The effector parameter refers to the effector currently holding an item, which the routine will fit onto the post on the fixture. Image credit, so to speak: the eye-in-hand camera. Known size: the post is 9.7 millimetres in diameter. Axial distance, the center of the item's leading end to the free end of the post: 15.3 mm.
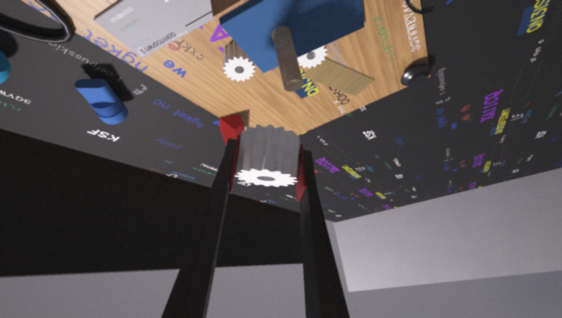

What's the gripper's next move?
Tilt the item's tail end 16° right and 5° away from the camera, pivoting on its leading end. Move the item 17.5 mm right and 20.8 mm toward the camera. Then push it straight on.
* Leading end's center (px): (270,138)
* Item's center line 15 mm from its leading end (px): (267,164)
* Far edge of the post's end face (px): (294,91)
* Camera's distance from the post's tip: 12.3 cm
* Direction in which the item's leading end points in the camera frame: [0.08, -0.94, 0.34]
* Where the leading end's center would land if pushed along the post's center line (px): (265,113)
